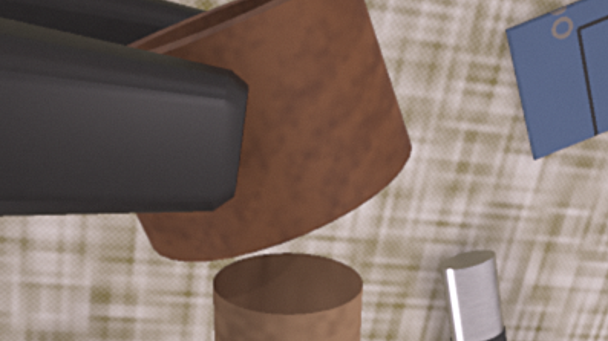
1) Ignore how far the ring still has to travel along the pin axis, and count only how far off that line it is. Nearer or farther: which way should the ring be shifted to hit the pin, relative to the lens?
Nearer
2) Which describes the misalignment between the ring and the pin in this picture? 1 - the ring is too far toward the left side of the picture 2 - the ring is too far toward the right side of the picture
1
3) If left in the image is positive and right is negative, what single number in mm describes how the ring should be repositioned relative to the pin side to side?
-0.8 mm
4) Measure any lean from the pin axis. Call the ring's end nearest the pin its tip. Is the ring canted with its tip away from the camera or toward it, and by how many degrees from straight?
Tip away from the camera, 2.7°
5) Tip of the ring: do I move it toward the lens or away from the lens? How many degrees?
Toward the lens, 2.7°
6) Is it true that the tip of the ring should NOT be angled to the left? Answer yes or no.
no
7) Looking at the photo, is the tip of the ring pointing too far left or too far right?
It's pointing too far right.
